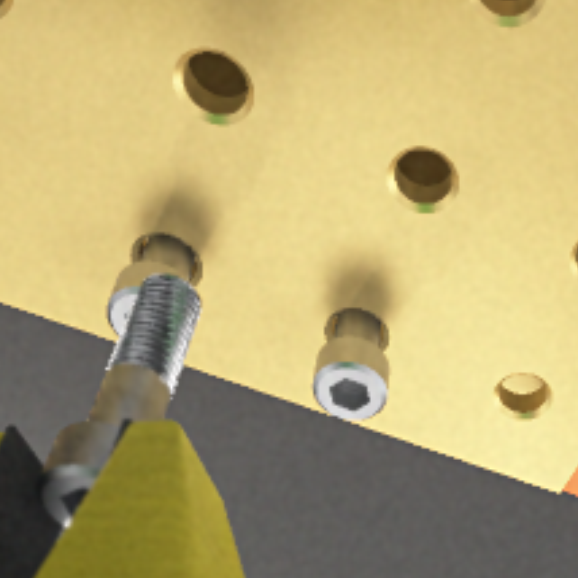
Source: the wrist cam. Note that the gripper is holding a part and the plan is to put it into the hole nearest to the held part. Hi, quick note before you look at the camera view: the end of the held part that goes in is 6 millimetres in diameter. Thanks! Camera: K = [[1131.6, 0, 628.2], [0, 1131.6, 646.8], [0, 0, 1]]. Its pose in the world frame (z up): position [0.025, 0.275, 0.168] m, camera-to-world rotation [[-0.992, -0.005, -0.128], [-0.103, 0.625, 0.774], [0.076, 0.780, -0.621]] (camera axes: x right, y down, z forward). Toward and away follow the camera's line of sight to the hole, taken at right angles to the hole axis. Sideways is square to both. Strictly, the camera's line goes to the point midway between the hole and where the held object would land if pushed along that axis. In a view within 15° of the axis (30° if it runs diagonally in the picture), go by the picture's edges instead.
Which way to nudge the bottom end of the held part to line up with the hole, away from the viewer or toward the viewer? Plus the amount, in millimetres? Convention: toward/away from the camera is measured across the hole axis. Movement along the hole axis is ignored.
7.3 mm toward
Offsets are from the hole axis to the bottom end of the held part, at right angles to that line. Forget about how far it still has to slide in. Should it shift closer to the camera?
Yes
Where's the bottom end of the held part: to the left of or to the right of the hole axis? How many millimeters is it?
2.0 mm right
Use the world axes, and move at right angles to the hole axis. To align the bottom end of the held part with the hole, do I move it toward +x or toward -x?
-x
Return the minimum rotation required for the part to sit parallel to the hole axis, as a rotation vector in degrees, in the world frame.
[4, -4, 0]
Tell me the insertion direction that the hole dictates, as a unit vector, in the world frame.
[0.00, 0.00, -1.00]
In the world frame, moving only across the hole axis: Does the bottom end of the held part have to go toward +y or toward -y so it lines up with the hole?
-y
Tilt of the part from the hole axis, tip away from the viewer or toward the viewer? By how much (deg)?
6° toward
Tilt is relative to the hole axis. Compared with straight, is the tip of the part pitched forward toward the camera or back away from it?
The tip is pitched forward toward the camera.
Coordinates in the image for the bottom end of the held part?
(171,296)
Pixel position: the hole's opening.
(214,87)
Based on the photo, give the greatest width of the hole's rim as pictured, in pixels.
72
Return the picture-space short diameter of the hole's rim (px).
56
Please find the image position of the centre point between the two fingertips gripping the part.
(96,462)
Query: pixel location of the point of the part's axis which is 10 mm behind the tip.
(146,364)
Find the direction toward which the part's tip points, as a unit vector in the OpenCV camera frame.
[0.01, -0.82, 0.57]
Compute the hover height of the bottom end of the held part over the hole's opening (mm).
28.1
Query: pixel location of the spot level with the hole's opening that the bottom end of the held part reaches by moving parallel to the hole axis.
(214,151)
